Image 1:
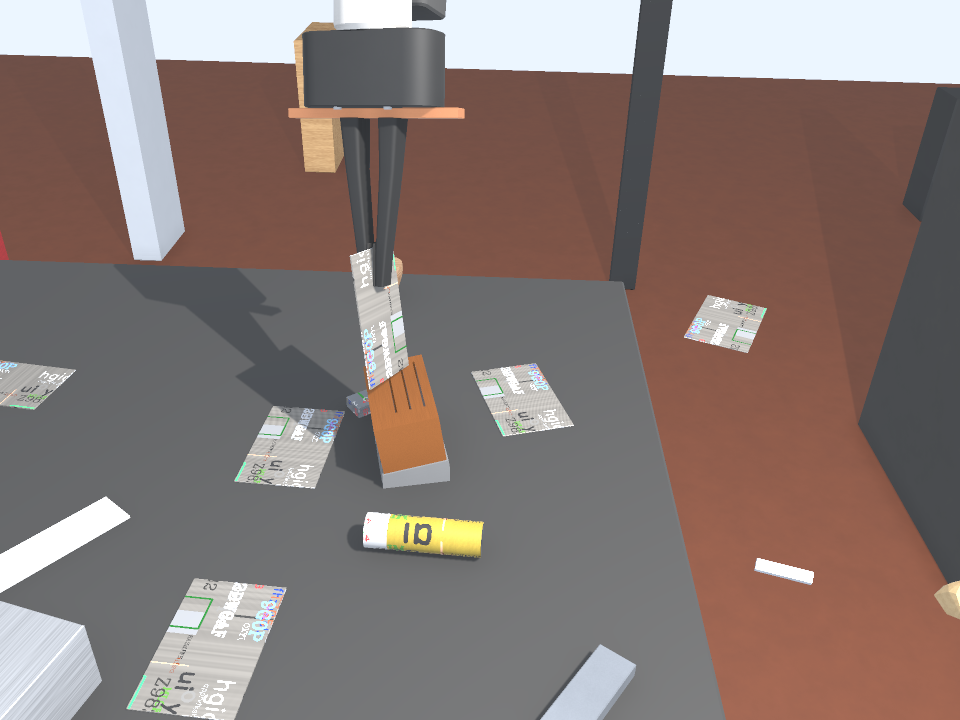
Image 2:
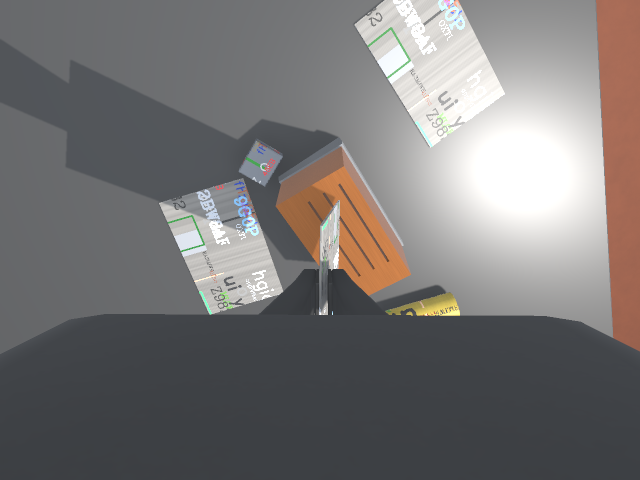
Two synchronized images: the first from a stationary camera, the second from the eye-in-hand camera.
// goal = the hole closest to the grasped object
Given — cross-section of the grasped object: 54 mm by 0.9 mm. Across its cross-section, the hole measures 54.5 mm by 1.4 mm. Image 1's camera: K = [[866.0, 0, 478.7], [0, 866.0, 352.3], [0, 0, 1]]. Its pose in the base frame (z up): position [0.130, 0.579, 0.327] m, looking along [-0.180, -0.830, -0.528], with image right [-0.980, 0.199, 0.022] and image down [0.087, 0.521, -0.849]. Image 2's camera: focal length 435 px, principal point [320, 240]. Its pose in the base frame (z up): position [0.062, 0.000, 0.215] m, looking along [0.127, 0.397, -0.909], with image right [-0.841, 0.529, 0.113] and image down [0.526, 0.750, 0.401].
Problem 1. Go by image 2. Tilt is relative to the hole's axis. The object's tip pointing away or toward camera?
away
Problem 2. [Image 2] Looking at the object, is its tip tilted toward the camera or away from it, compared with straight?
away
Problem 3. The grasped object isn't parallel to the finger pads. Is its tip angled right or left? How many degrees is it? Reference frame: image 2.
right, 6°
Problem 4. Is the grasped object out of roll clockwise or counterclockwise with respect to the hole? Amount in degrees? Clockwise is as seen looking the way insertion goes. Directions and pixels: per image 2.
clockwise, 32°
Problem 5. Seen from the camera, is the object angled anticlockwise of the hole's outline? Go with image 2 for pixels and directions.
No
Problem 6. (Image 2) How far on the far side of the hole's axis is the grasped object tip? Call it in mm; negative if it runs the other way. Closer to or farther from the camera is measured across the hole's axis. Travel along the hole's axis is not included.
0.7
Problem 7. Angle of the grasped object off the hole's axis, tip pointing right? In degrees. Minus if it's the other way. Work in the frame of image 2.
5
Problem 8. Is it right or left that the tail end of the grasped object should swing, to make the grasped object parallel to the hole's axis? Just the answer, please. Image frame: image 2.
right
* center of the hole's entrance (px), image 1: [391, 389]
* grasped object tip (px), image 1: [389, 377]
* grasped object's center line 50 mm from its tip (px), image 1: [379, 303]
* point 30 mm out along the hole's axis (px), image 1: [383, 351]
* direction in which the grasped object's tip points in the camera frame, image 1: [0.11, 0.96, 0.26]
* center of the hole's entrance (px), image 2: [335, 240]
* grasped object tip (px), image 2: [338, 251]
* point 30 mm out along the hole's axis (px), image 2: [336, 269]
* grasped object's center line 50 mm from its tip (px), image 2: [329, 276]
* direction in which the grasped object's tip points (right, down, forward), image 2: [0.11, -0.19, 0.98]
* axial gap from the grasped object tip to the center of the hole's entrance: 10.4 mm
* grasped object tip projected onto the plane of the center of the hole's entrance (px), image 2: [337, 241]
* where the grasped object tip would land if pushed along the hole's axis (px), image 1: [392, 389]
